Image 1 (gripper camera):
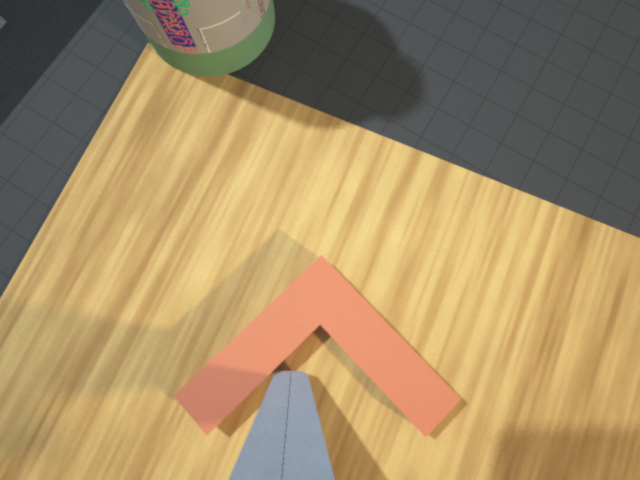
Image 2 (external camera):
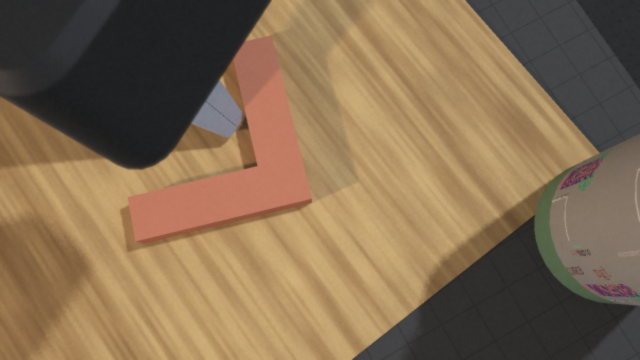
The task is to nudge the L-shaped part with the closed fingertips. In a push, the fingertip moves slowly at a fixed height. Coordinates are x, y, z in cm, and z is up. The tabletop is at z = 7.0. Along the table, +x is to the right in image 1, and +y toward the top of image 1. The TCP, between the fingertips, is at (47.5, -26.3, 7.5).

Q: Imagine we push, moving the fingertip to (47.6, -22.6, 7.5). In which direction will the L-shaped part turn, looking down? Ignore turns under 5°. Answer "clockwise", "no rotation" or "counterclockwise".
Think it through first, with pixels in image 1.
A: The push goes from (291, 374) to (295, 273).
In image 1, it goes mostly up.
The center of mass is at (318, 348).
The push's line passes left of the center of mass.
Pushing up, left of the center of mass, turns it clockwise.
Answer: clockwise
